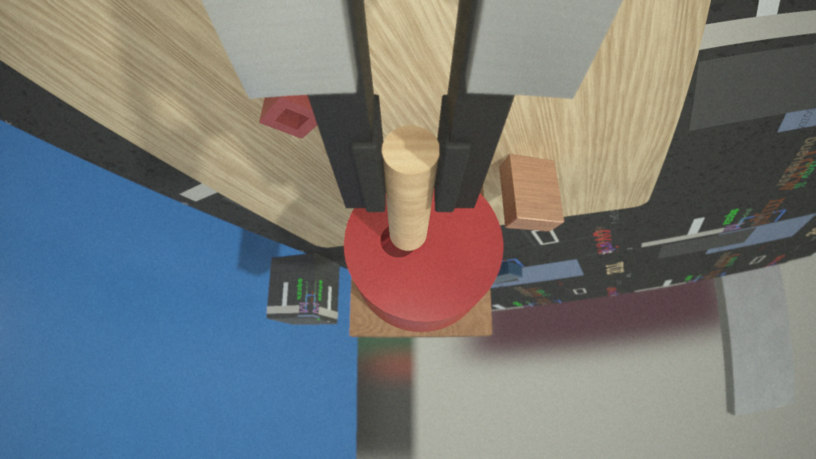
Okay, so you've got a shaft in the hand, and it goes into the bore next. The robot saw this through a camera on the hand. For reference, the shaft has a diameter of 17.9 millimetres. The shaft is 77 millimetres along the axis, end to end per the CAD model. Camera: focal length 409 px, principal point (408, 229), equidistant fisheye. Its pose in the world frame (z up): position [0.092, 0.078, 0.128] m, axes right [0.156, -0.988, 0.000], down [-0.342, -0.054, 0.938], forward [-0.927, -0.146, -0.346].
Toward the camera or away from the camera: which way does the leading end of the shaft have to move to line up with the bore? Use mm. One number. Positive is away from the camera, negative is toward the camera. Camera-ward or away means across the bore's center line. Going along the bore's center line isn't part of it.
-1
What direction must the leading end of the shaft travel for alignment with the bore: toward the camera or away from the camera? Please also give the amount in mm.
Toward, 1 mm
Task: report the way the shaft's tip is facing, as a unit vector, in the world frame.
[-0.99, -0.15, 0.00]
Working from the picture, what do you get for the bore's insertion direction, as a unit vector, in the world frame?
[-0.99, -0.15, 0.00]
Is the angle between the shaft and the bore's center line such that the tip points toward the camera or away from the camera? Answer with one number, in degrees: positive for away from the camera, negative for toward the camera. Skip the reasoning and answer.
0.0
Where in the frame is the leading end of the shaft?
(408, 232)
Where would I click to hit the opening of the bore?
(398, 240)
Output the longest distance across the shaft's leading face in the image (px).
37 px
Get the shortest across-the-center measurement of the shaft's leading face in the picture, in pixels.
35 px
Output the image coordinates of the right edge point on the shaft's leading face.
(426, 232)
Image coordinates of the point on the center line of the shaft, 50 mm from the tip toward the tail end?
(409, 187)
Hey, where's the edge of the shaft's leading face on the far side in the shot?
(407, 215)
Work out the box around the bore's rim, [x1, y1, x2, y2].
[380, 223, 416, 257]
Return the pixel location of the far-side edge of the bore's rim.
(398, 223)
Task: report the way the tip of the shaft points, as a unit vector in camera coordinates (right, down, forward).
[-0.01, 0.35, 0.94]
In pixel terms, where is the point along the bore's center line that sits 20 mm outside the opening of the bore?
(397, 225)
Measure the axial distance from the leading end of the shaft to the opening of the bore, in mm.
7 mm
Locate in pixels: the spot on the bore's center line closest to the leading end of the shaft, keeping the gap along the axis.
(398, 235)
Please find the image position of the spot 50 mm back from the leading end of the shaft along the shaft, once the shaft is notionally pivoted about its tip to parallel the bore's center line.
(408, 187)
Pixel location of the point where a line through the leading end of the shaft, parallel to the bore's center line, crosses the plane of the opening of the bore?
(408, 238)
